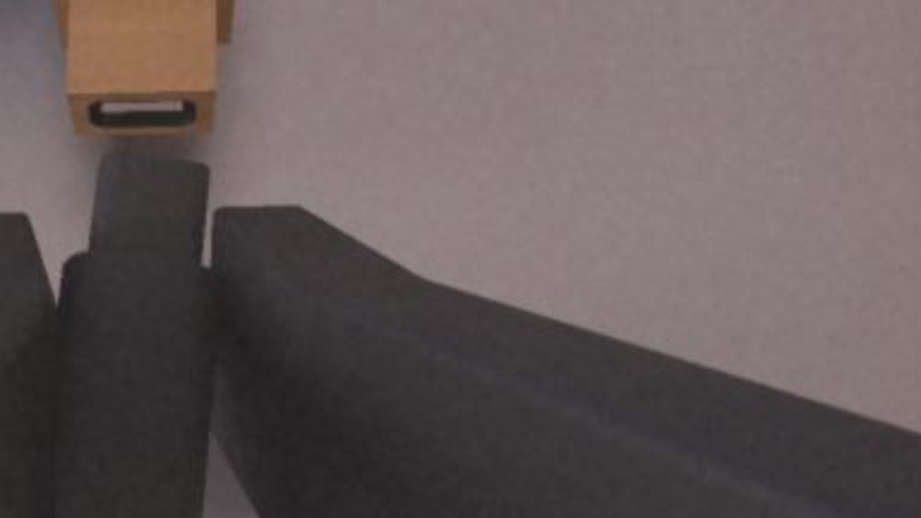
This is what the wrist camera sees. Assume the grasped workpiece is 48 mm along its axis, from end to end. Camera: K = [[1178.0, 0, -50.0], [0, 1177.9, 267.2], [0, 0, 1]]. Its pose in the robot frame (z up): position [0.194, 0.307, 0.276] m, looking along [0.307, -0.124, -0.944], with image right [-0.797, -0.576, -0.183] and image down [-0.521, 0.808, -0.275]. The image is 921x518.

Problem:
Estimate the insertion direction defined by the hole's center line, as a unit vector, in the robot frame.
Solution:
[0.54, -0.84, 0.00]
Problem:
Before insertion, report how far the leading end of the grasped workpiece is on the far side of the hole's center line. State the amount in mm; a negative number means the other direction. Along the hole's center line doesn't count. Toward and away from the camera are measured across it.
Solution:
-7
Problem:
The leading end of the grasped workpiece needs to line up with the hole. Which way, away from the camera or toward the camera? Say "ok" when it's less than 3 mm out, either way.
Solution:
away
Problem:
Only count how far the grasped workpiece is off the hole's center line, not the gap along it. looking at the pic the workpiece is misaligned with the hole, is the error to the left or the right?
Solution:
to the right
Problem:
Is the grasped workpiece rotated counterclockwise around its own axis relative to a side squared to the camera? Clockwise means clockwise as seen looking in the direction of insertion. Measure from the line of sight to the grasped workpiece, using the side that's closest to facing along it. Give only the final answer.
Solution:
no
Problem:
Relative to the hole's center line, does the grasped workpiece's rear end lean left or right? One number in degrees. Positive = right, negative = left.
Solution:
-5
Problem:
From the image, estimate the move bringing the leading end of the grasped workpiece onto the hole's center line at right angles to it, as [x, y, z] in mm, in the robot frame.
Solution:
[1.2, 0.7, -6.7]
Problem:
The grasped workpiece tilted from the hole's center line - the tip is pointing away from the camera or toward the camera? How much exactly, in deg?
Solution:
away, 2°
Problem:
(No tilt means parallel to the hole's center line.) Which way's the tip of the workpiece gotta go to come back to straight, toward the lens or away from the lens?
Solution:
Toward
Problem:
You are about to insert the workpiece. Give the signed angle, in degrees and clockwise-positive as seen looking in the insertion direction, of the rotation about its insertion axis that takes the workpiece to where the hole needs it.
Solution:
-11°
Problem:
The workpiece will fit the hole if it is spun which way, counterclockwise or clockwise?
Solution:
counterclockwise
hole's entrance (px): (141, 114)
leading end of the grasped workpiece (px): (153, 168)
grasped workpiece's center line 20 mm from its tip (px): (130, 375)
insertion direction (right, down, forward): [0.06, -0.96, 0.27]
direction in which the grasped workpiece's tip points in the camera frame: [0.15, -0.94, 0.29]
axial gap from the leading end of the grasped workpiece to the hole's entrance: 8 mm
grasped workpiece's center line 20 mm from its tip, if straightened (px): (150, 378)
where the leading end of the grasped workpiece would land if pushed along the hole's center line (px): (154, 86)
